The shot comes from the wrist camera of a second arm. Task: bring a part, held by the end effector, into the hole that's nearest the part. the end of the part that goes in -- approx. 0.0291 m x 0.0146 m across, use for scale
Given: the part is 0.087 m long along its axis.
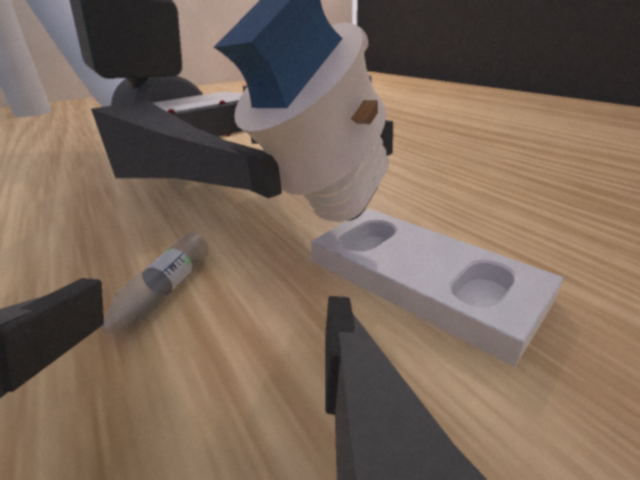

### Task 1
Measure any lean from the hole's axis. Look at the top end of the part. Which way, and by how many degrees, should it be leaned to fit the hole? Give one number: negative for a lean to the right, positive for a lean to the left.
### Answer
-19°
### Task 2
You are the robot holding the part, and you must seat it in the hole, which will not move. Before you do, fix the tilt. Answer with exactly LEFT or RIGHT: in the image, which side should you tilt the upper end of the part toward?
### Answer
RIGHT
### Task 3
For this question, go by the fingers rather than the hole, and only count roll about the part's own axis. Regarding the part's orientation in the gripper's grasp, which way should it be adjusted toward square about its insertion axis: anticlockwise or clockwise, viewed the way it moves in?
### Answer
Clockwise
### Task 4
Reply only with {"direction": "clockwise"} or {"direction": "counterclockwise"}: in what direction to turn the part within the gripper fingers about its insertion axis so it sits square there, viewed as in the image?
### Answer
{"direction": "clockwise"}
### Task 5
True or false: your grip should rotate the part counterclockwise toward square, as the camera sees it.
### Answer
False
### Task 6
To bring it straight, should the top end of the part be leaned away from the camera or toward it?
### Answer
Lean it 23 degrees away from the camera.
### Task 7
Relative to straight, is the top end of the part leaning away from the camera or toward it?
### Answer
It leans 23 degrees toward the camera.
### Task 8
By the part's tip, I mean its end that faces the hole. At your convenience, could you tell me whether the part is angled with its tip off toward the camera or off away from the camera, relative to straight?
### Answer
Away
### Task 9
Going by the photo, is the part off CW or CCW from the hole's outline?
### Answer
It's off 6° CCW.
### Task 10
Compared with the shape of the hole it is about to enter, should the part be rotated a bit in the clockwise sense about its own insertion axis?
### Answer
Yes
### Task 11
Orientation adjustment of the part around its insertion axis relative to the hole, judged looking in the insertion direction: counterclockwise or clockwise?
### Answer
clockwise
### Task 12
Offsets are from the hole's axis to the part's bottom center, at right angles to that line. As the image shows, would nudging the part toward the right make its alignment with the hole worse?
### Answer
No
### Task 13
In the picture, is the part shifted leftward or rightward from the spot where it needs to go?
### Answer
It's shifted leftward.
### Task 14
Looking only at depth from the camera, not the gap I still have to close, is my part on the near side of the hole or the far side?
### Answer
It's on the far side.
